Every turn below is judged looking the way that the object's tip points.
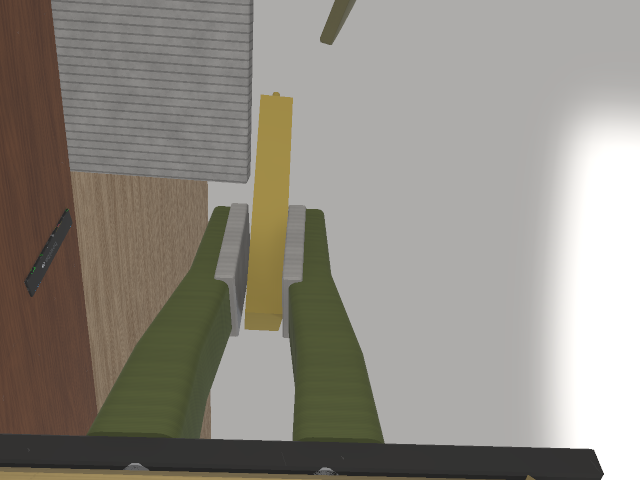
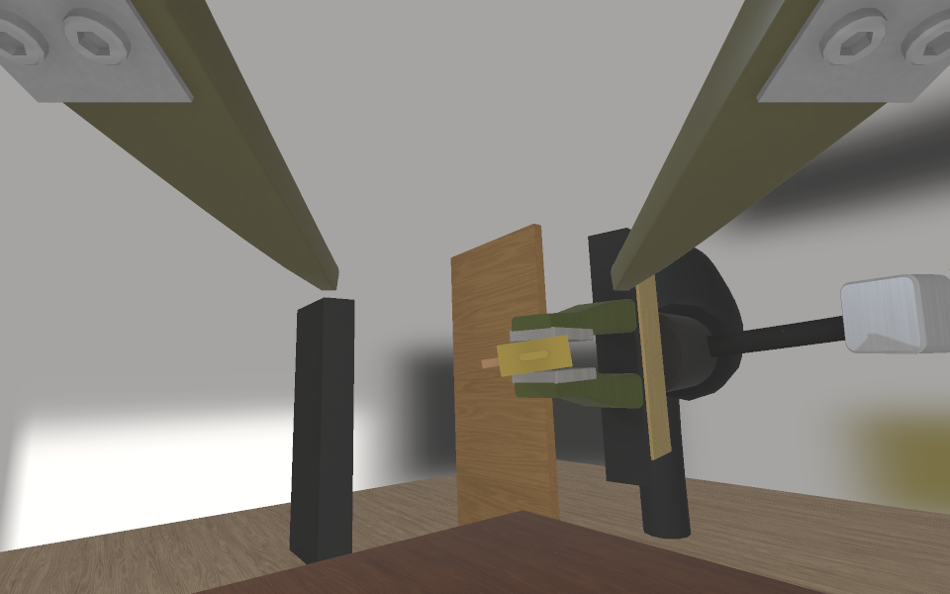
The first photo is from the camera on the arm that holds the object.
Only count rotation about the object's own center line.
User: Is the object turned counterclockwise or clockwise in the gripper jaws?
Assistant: clockwise

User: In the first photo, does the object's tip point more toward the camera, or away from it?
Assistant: away
